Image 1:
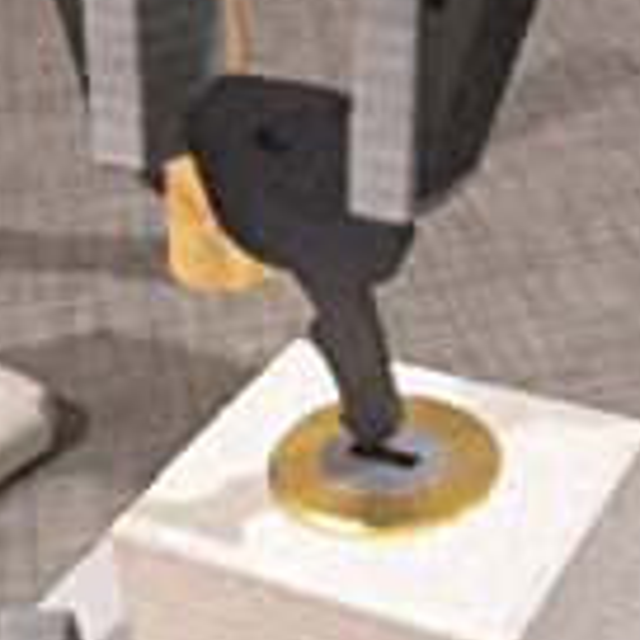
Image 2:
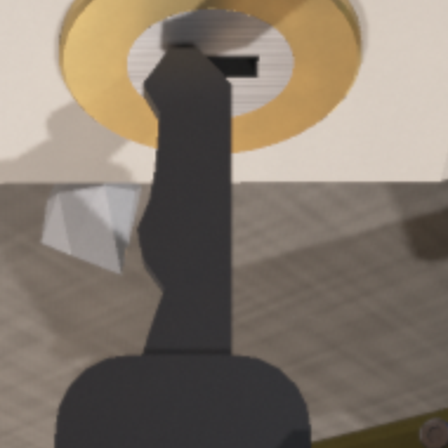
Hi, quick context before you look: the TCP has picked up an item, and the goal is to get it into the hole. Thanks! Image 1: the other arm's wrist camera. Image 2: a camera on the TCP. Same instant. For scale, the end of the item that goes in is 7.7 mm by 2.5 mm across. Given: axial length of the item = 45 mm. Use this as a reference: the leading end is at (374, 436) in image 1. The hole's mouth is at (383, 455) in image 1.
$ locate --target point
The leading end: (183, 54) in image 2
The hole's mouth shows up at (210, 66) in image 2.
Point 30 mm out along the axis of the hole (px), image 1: (366, 193)
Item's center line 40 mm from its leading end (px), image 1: (287, 139)
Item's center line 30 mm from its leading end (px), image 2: (182, 419)
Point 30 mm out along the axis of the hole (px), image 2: (212, 389)
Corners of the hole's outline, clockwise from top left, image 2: (161, 55), (259, 55), (257, 76), (162, 77)
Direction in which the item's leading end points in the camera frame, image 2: [0.00, -0.99, 0.16]
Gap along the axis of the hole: 0 mm
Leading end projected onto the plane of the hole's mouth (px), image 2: (183, 49)
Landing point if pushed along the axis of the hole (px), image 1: (374, 440)
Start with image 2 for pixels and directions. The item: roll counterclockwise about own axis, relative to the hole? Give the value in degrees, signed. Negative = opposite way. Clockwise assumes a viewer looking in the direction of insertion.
0
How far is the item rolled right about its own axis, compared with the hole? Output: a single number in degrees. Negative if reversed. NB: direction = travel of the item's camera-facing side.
0
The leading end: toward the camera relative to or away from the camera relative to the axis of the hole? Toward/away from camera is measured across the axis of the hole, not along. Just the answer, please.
Toward
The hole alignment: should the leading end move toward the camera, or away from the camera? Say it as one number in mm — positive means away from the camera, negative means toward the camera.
+2
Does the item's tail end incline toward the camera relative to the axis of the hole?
No
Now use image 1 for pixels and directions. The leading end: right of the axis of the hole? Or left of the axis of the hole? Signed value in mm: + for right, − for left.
-1
